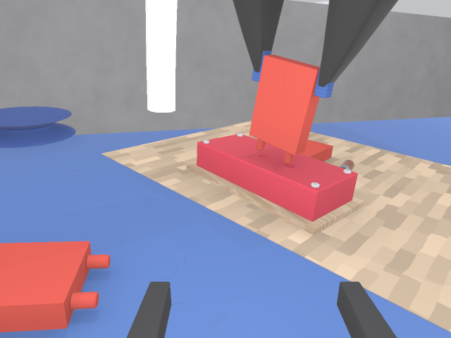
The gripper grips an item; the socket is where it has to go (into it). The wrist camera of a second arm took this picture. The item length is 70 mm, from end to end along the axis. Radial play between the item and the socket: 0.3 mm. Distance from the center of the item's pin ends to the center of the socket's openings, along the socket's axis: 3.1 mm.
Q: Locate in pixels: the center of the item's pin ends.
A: (272, 155)
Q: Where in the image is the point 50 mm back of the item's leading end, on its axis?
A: (288, 90)
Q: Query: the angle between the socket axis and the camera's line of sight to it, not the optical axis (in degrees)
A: 71 degrees
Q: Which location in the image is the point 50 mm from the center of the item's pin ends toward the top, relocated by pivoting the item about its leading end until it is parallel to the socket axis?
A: (280, 88)
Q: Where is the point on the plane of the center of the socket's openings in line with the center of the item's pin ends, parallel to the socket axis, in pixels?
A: (272, 159)
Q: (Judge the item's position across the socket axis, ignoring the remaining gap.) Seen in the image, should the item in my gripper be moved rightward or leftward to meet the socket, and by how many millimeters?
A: Rightward, 2.8 mm
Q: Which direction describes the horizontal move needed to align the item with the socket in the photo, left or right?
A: Right
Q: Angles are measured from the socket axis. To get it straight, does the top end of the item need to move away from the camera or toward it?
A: Away
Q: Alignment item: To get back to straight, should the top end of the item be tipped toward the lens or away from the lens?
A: The top end should be tipped 5° away from the lens.
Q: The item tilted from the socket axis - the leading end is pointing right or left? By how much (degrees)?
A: Left, 6 degrees
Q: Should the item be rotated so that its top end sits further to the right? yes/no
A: no
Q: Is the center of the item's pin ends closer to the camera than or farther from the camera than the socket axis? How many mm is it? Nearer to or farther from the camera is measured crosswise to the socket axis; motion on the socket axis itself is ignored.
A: Can't tell exactly from this view: probably between 0.0 mm and 10.0 mm farther. A closer look or another angle would help.
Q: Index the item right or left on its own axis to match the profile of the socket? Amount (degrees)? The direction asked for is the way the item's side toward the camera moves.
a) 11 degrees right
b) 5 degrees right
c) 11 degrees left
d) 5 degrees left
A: d
